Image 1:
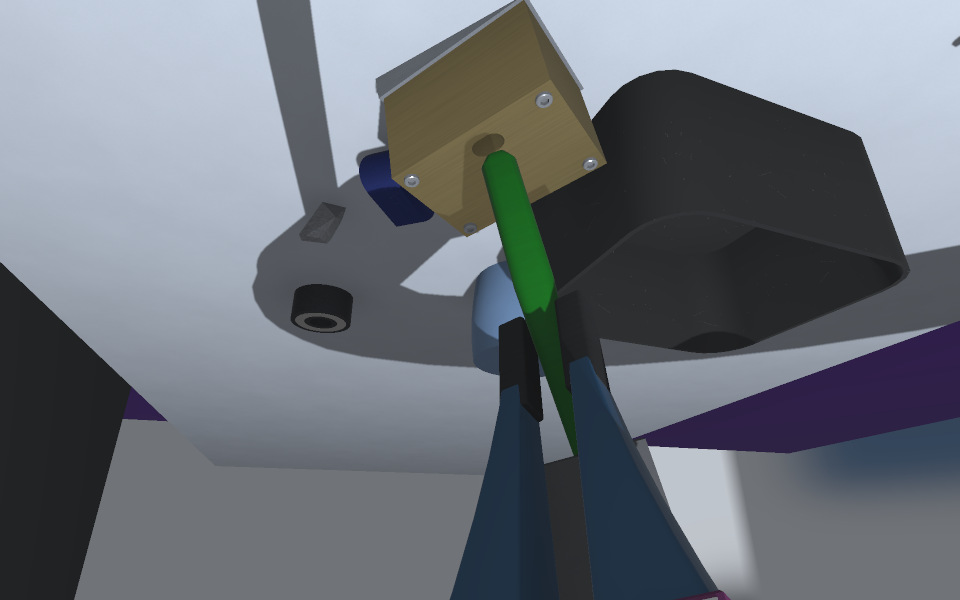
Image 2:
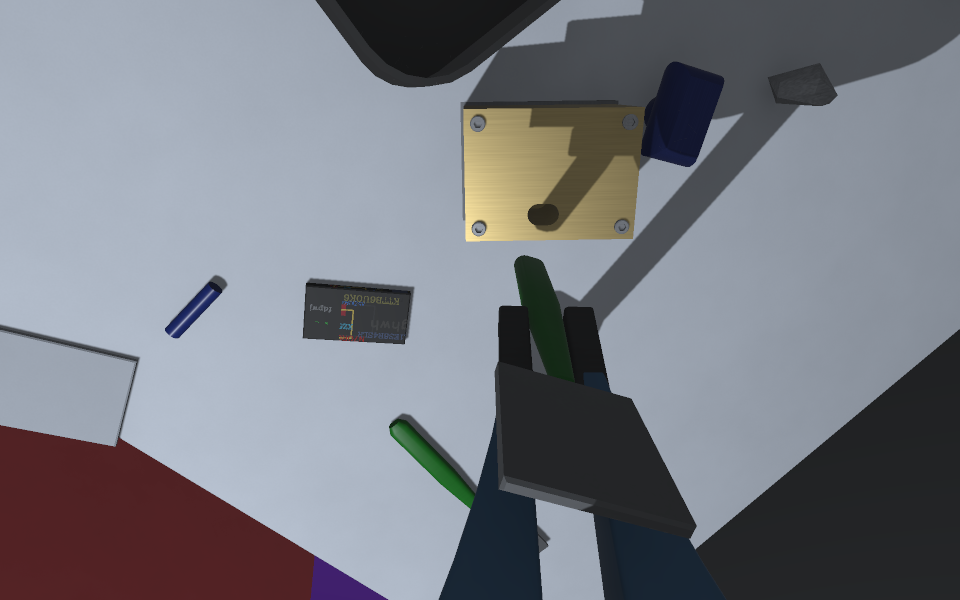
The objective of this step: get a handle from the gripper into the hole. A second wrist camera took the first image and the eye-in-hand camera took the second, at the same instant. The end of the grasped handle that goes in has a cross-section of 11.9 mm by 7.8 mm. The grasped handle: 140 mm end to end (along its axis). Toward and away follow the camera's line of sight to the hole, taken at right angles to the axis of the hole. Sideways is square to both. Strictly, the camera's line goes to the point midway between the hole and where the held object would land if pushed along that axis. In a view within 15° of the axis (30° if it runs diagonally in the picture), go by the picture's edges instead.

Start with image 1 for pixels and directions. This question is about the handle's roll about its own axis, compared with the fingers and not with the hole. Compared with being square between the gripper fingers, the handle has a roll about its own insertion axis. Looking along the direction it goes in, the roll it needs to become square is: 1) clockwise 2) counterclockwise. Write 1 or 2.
2
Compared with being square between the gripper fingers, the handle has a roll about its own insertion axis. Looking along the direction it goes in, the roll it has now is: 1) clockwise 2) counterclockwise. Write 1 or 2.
1
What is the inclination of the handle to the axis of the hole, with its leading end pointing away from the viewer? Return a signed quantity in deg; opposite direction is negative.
-1
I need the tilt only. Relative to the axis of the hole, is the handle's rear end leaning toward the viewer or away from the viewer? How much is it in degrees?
away, 1 degree
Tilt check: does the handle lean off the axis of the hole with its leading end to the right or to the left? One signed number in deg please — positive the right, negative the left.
-3
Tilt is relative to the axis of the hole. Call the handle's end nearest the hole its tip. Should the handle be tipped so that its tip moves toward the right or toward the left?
Its tip should move toward the right.
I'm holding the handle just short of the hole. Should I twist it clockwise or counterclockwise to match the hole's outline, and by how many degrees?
Counterclockwise, 17 degrees.
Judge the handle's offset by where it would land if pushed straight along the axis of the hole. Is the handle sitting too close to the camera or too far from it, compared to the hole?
Too close
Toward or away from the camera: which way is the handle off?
Toward the camera
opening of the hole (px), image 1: (488, 145)
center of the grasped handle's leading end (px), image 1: (496, 156)
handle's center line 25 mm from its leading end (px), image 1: (513, 215)
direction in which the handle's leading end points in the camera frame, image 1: [-0.20, -0.85, 0.48]
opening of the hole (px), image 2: (543, 214)
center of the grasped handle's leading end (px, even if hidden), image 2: (528, 264)
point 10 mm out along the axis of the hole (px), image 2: (546, 220)
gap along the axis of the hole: 22.3 mm
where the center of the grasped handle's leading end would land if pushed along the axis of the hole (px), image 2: (523, 248)
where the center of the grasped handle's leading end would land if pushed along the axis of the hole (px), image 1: (485, 110)
